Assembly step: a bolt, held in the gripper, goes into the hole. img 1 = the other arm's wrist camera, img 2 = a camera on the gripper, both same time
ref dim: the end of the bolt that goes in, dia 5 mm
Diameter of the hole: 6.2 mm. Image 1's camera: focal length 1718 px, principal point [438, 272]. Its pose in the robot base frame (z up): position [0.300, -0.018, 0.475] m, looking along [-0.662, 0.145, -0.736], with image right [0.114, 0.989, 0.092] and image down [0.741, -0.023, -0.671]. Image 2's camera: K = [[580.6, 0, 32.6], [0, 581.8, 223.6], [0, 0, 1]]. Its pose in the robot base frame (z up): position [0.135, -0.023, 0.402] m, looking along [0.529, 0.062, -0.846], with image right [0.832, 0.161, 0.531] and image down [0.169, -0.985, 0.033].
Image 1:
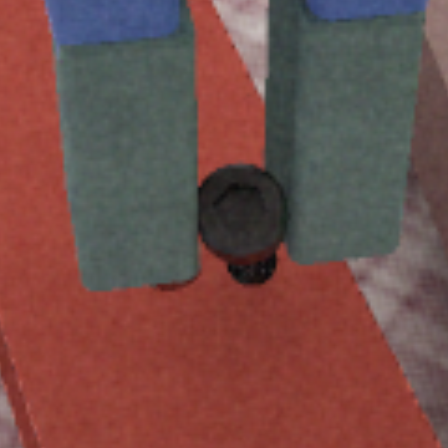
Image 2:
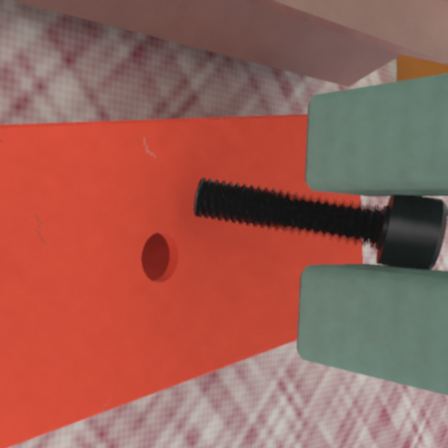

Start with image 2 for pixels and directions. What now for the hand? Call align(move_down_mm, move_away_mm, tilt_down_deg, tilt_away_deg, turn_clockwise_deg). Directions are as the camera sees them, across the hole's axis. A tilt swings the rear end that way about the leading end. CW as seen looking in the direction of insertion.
align(7.6, -3.1, -8, -31, 0)
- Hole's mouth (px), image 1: [168, 266]
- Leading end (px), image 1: [252, 261]
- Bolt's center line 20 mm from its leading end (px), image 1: [242, 219]
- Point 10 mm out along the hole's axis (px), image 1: [166, 194]
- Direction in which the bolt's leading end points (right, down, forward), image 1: [-0.07, 0.17, 0.98]
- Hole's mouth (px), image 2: [160, 257]
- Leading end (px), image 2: [198, 196]
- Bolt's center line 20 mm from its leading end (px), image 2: [387, 228]
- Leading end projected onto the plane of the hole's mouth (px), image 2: [181, 197]
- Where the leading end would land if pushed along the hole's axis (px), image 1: [251, 281]
